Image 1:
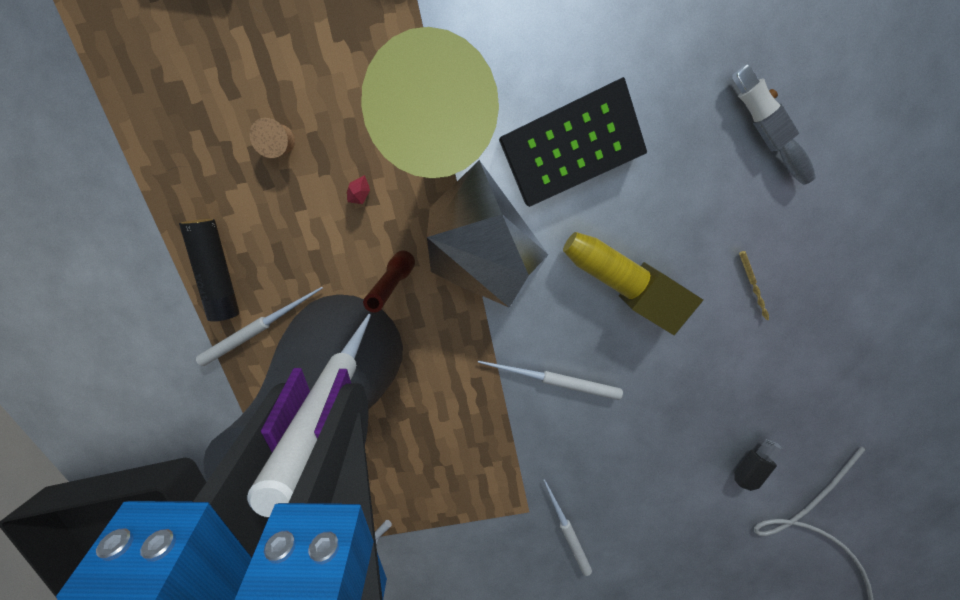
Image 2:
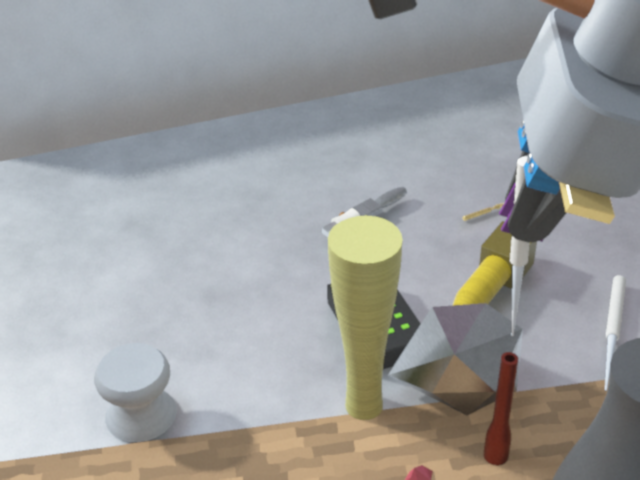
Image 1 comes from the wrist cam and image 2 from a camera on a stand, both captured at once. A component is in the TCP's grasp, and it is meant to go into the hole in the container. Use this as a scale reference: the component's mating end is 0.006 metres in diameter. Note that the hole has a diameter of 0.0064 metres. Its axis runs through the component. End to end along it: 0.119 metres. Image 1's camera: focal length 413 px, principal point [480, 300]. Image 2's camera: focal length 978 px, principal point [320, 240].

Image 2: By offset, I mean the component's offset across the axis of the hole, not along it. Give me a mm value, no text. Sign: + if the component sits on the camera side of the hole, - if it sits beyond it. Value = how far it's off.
-2
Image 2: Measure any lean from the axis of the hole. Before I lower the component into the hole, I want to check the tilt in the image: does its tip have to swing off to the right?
No
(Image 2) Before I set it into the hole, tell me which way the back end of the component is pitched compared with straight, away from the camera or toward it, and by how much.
Away from the camera by 4.1°
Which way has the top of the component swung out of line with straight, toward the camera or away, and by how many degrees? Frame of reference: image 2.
Away from the camera, 4.1°
